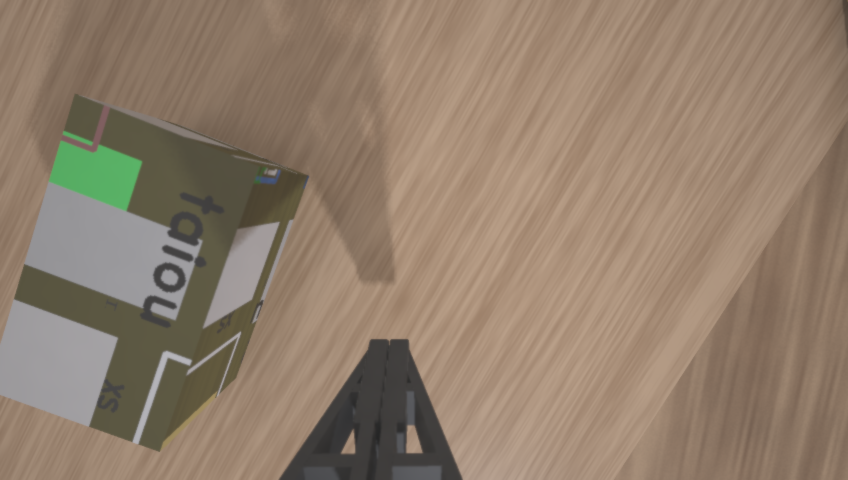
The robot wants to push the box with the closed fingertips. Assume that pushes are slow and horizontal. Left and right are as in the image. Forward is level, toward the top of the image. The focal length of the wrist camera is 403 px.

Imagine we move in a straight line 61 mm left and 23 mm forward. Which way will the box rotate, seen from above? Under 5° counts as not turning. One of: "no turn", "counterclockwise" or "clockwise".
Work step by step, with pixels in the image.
The push goes from [390, 355] to [181, 279].
In the image, it goes mostly left.
The center of mass is at [172, 266]. Projected to the push's height, it's at [181, 264].
The push's line passes below the center of mass.
Pushing left, below the center of mass, turns it clockwise.
Answer: clockwise

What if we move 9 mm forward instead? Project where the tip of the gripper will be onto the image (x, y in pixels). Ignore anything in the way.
[390, 327]

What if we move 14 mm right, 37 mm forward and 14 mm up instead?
[437, 238]
